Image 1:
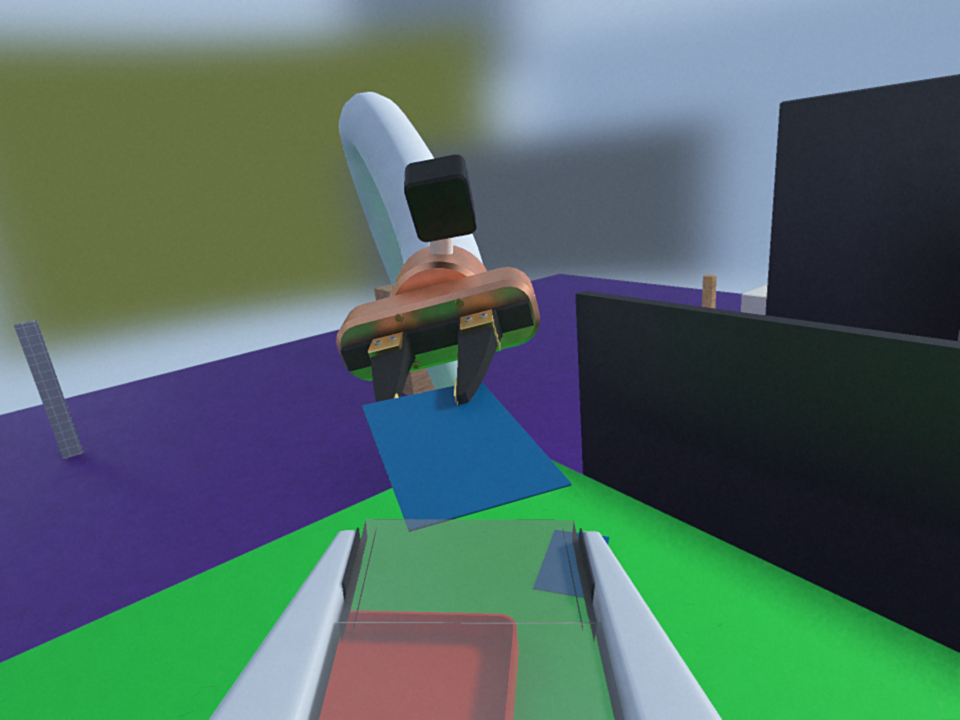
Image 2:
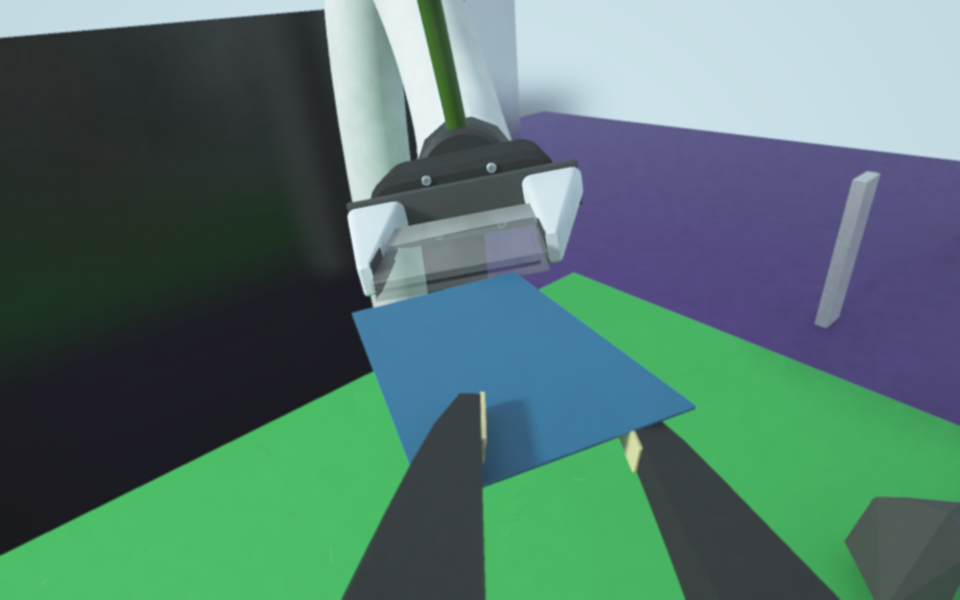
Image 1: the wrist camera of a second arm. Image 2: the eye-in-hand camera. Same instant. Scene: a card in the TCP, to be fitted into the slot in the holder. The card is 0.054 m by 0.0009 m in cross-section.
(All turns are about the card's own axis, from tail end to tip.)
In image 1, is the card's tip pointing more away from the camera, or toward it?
toward
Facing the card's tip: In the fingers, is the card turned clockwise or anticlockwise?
clockwise
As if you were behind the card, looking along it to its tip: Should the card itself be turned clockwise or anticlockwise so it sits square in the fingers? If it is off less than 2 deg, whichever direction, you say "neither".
clockwise
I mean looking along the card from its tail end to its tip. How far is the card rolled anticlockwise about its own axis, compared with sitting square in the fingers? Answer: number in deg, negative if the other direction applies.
12
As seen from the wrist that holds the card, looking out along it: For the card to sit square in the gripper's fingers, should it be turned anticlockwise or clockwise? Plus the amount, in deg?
12 deg clockwise
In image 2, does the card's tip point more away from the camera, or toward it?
away
